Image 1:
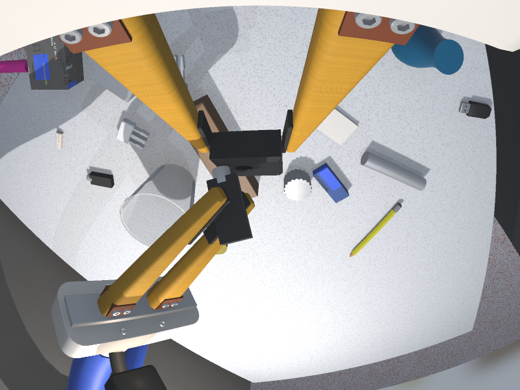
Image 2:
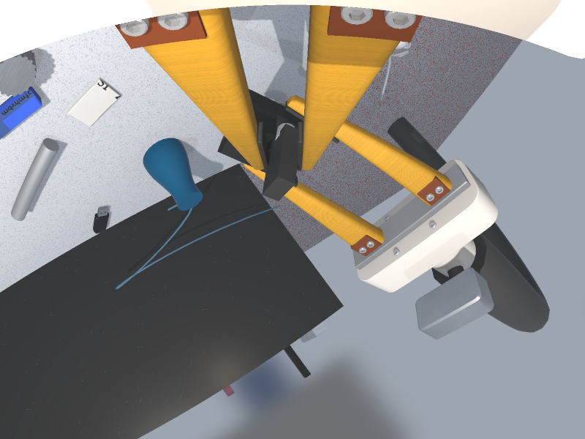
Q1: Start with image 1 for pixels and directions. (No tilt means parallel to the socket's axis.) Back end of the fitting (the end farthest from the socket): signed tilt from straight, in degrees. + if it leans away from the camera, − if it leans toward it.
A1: -5.7°
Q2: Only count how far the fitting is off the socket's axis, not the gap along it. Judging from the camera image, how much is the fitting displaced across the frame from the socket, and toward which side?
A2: 12 mm toward the left
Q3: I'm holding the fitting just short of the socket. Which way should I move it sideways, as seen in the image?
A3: Right.
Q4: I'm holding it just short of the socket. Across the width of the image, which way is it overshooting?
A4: To the left.
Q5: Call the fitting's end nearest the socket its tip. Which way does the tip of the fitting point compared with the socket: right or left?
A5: Left
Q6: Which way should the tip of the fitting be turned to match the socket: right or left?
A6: Right
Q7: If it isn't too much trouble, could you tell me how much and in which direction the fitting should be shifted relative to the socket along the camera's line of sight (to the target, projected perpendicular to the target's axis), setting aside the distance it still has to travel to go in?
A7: 2 mm away from the camera
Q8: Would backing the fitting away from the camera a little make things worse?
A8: No
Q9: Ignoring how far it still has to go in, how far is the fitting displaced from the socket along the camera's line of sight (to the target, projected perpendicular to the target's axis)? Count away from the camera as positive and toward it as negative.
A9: -2 mm
